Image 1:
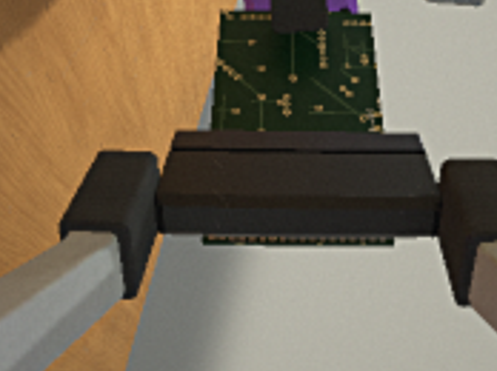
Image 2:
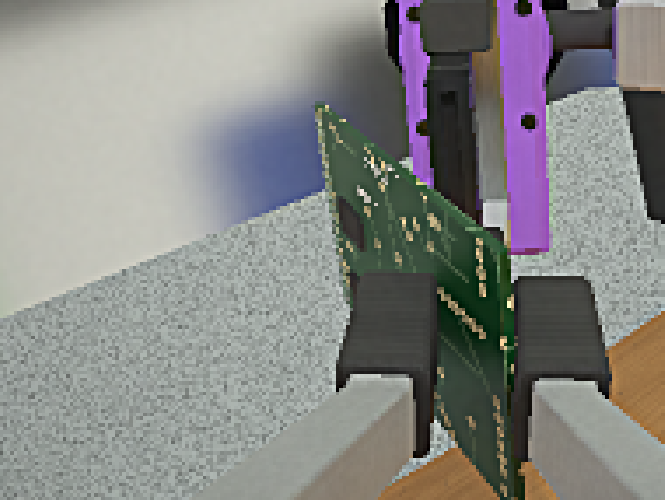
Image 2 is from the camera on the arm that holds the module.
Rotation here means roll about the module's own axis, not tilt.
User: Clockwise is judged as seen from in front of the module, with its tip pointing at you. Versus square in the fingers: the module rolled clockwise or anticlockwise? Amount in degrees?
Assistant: Clockwise, 7°
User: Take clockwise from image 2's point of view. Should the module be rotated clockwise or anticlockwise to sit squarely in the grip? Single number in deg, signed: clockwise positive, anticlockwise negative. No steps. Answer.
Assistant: 7
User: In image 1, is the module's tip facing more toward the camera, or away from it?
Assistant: Toward
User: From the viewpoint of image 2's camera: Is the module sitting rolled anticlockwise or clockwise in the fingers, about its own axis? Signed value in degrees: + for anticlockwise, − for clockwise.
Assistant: 7
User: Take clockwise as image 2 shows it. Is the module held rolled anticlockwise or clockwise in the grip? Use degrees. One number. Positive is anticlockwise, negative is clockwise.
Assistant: 7
